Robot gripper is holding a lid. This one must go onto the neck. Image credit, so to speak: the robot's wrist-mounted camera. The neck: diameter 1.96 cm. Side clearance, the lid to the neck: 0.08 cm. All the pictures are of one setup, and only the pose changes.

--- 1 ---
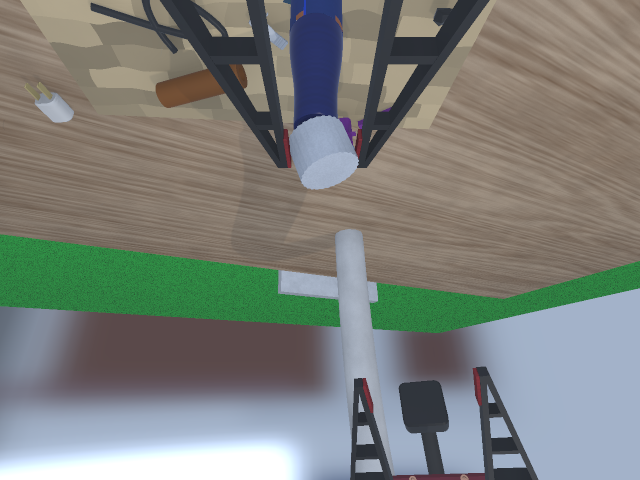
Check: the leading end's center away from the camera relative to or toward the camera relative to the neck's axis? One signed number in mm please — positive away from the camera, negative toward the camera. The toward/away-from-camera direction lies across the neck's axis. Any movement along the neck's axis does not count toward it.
0.2
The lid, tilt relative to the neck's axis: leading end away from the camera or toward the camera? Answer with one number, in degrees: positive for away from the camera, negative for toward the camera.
1
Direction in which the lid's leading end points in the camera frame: [-0.33, -0.88, 0.33]

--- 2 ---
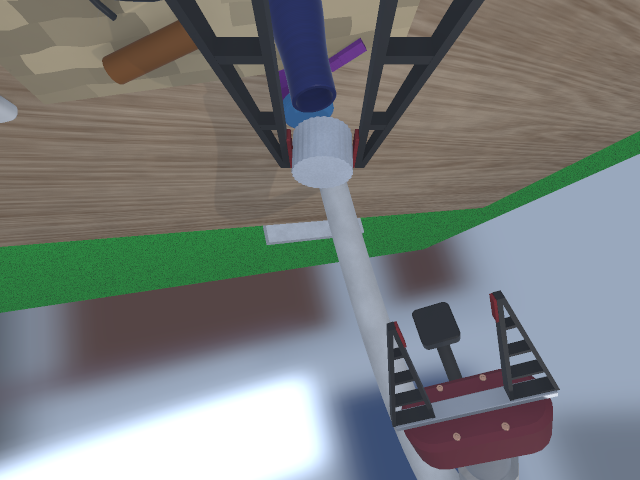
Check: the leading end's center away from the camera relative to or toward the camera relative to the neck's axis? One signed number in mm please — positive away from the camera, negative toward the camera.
4.8
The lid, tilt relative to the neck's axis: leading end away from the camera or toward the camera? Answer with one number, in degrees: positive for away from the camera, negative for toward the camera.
12
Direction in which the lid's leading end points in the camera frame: [0.00, -0.94, 0.34]

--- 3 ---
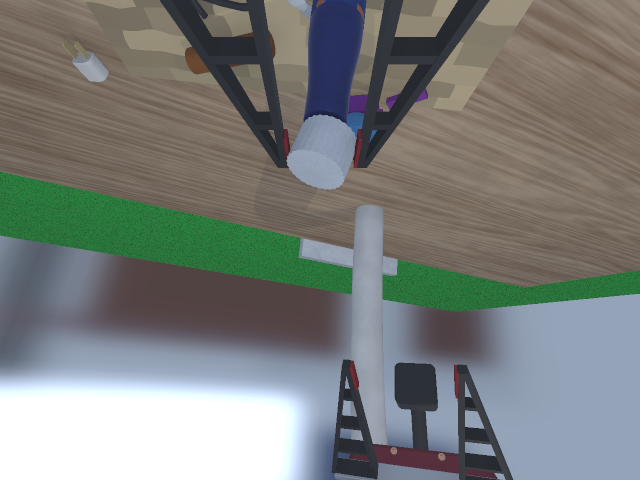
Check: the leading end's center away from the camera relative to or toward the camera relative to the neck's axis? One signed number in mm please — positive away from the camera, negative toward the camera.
-1.7
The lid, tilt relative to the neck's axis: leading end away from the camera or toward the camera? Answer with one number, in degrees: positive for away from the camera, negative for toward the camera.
9
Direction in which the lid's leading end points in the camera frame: [0.34, -0.87, 0.37]

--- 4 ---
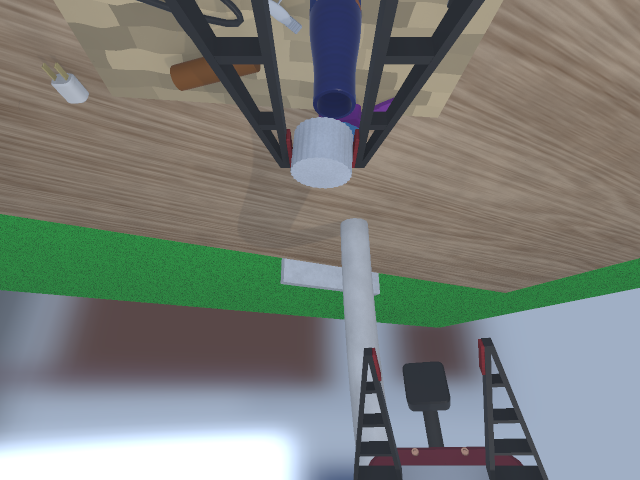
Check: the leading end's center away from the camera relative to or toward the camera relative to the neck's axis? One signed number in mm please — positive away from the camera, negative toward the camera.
-1.8
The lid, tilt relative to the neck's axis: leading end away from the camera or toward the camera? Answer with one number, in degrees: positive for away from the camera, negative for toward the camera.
0
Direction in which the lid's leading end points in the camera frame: [0.07, -0.95, 0.31]

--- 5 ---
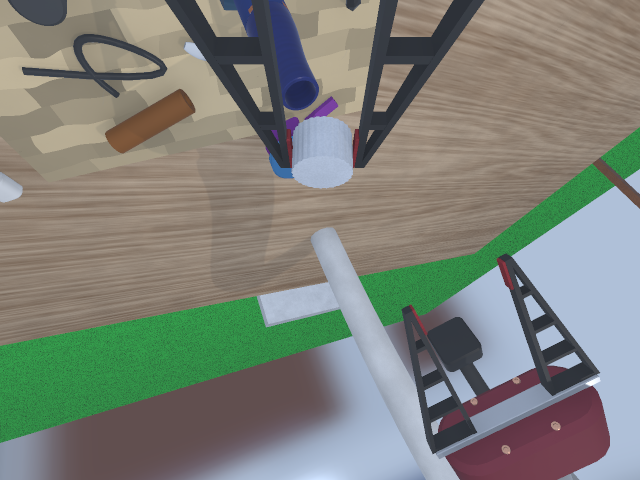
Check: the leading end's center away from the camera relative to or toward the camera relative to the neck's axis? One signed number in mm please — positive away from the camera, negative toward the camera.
-5.5
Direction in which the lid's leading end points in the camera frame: [0.00, -0.94, 0.34]

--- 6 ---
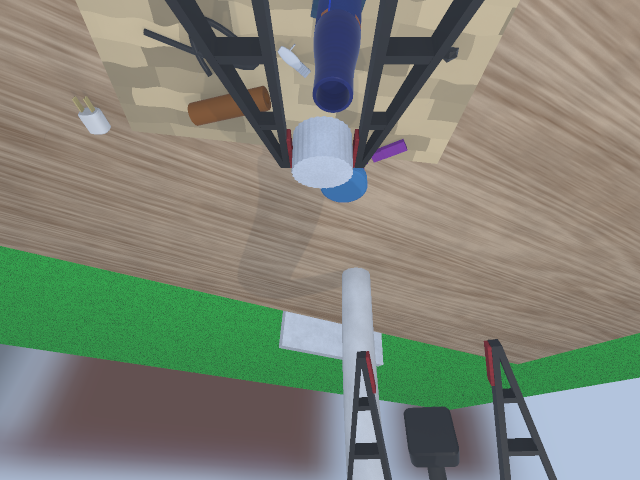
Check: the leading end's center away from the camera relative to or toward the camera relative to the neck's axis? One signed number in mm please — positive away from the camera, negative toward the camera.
-0.3
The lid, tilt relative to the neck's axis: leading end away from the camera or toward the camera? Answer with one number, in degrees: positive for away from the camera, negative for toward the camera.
-10
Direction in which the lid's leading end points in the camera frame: [0.00, -0.94, 0.34]

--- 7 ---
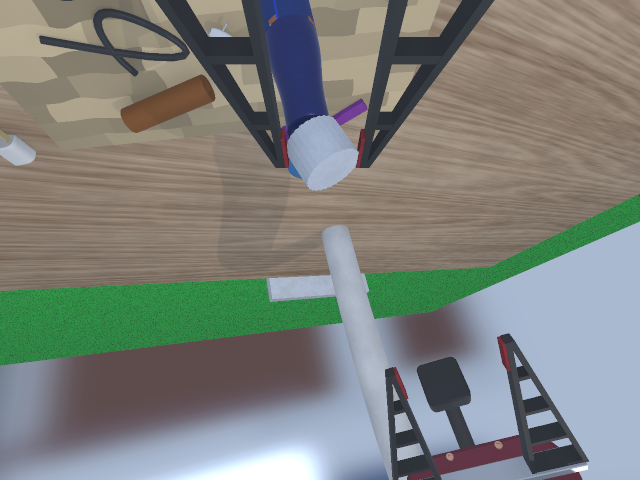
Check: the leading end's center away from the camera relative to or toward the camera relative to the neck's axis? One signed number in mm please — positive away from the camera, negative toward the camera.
0.3
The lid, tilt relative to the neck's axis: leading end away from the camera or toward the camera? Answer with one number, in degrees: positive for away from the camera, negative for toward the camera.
-2
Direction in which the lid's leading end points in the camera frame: [-0.50, -0.82, 0.29]

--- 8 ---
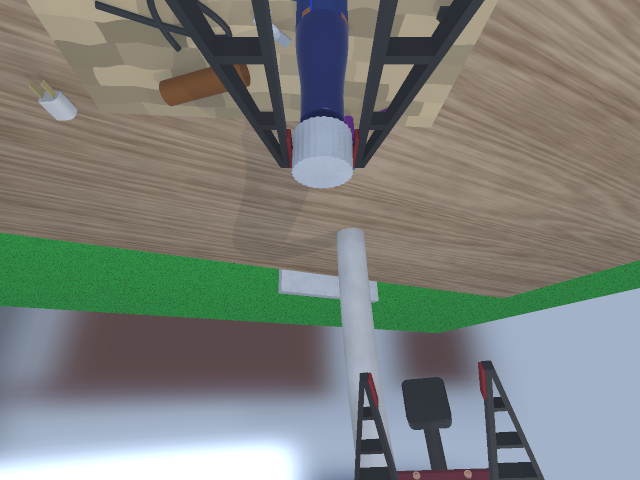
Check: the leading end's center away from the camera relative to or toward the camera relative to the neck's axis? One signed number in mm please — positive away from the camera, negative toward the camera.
0.0
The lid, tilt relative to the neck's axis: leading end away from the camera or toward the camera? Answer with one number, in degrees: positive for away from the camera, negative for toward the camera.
0
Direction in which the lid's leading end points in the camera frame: [0.00, -0.94, 0.34]
